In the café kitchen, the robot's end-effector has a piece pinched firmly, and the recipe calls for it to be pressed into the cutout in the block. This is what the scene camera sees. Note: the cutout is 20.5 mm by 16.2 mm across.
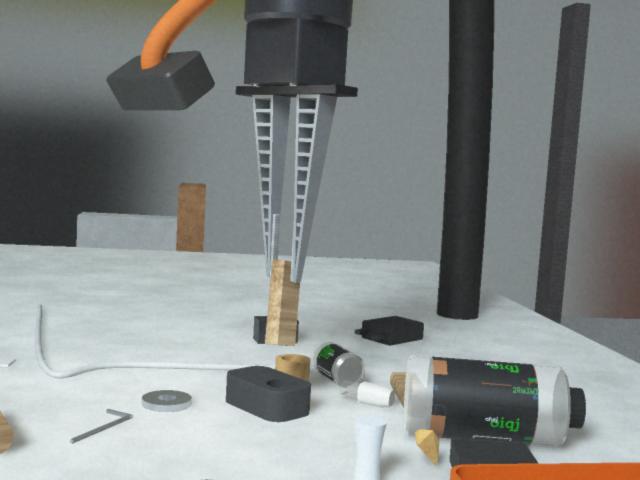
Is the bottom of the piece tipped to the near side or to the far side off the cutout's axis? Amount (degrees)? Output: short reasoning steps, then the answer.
If it were straight, the piece would be seen about 76° from end-on
It's seen about 91° from end-on
Its back end leans 91 - 76 = 15° to the far side, so its bottom points to the near side
So: near side, 15°
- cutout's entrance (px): (282, 383)
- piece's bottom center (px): (280, 345)
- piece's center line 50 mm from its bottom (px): (286, 270)
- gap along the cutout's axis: 25.2 mm
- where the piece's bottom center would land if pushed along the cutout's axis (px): (278, 382)
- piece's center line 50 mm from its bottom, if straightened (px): (284, 270)
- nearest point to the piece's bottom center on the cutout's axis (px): (284, 346)
